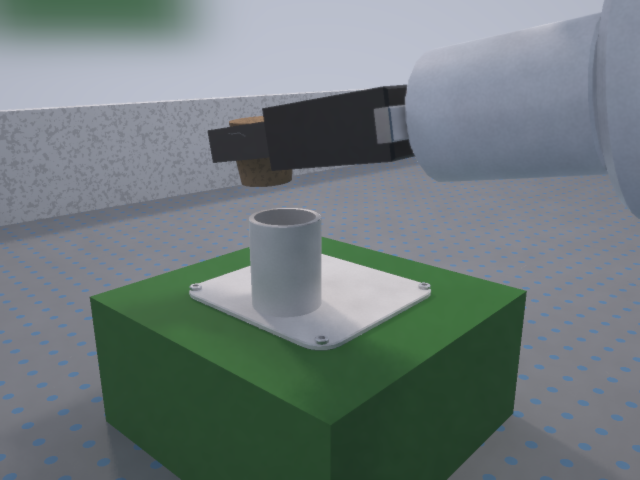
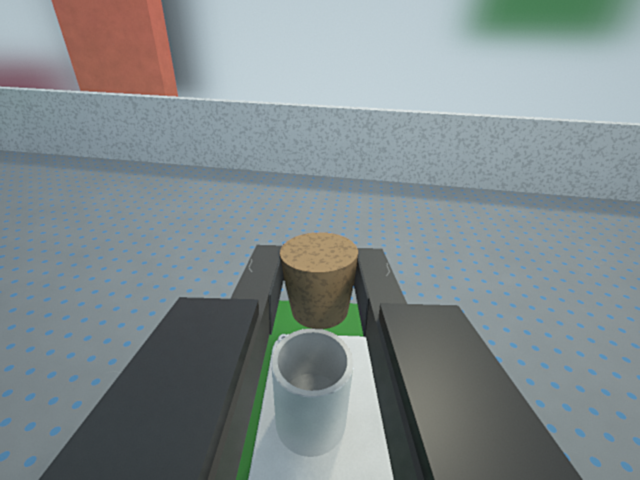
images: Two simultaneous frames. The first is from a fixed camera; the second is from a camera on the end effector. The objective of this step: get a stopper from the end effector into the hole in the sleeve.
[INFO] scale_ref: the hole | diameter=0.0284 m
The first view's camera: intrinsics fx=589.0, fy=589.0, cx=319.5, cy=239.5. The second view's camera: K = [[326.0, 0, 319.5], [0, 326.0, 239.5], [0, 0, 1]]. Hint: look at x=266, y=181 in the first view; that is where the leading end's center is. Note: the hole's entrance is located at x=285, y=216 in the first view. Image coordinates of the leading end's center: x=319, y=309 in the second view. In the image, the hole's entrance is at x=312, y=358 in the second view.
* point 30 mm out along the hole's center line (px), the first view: x=283, y=151
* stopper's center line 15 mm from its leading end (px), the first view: x=263, y=149
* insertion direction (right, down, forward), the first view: [0.00, 0.95, 0.30]
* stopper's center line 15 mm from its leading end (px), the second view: x=319, y=279
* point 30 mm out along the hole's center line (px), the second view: x=314, y=303
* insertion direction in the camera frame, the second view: [-0.03, 0.85, 0.52]
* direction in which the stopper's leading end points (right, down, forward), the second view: [0.01, 0.88, 0.48]
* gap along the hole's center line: 14.2 mm
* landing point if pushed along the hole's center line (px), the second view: x=318, y=333
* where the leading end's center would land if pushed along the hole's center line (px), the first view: x=267, y=210
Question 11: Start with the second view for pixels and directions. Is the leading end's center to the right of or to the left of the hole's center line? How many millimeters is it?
2.2 mm right
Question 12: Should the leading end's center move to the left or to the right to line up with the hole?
left
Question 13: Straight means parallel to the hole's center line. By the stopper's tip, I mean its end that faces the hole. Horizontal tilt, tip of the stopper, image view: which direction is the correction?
Left
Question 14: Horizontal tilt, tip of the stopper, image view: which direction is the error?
Right
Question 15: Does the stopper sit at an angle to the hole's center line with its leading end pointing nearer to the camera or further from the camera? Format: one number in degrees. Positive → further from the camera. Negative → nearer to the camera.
-2
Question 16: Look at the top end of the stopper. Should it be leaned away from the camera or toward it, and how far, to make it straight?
Toward the camera, 2 degrees
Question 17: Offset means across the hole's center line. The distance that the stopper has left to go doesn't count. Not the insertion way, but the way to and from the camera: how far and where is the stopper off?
13.8 mm too far from the camera
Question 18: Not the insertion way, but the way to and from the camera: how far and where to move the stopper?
13.8 mm closer to the camera
